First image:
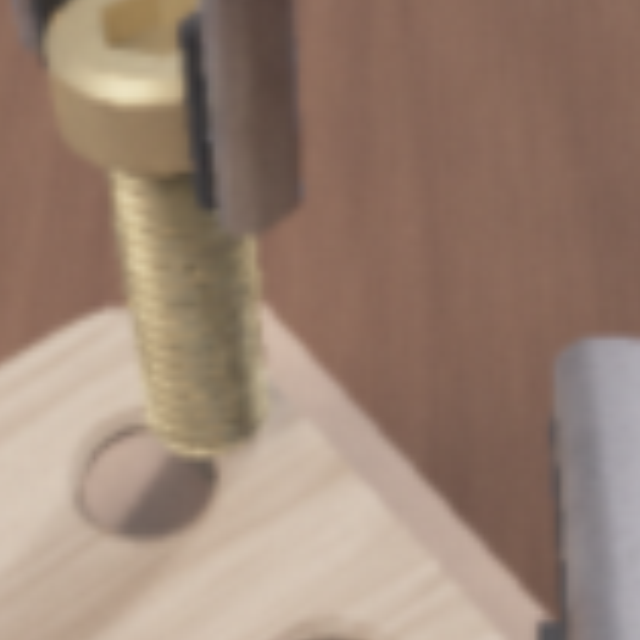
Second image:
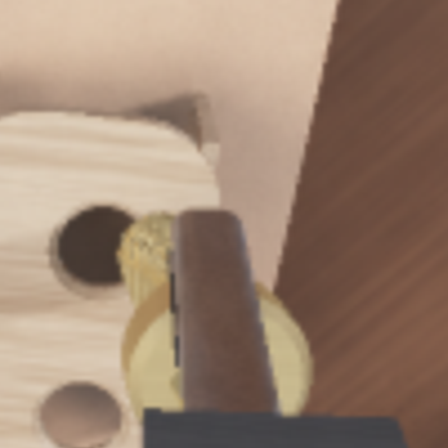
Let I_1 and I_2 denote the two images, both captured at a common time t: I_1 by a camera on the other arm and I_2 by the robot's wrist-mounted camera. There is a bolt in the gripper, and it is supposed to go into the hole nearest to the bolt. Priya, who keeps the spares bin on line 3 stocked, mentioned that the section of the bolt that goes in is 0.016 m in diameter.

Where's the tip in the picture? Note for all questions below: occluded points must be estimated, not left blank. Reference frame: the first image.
(207, 413)

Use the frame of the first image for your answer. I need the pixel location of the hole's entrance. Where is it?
(148, 472)

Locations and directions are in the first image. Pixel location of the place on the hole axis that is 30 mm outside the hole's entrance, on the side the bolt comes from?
(122, 325)

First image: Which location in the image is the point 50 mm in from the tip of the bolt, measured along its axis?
(168, 91)

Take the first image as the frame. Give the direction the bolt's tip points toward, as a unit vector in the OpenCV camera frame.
[0.01, 0.64, 0.77]

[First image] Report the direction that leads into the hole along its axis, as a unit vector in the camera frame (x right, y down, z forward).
[-0.01, 0.50, 0.86]

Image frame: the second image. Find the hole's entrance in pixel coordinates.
(102, 252)

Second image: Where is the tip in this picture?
(161, 251)

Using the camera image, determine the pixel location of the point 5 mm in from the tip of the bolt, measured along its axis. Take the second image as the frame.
(164, 260)

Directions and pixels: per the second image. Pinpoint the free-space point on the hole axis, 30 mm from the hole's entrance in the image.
(101, 331)

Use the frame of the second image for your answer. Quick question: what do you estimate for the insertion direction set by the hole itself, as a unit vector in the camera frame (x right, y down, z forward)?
[0.02, -0.51, 0.86]

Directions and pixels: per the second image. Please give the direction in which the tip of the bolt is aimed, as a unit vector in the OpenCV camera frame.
[-0.08, -0.38, 0.92]

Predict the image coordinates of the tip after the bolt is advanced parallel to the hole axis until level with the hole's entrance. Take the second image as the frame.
(160, 249)

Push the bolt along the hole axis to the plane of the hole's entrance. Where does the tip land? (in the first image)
(208, 419)

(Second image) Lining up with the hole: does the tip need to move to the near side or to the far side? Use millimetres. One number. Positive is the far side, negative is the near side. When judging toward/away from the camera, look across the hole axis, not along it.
+0.3

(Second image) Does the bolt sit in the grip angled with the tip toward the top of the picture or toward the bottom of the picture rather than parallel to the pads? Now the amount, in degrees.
Can't tell exactly from this view: probably between 15.0 deg up and 14.0 deg down. A closer look or another angle would help.

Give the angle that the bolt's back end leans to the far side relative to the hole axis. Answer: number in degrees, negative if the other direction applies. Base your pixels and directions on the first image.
+9.4

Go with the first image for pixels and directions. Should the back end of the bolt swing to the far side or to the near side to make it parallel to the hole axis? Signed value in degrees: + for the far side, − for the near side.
-9.4
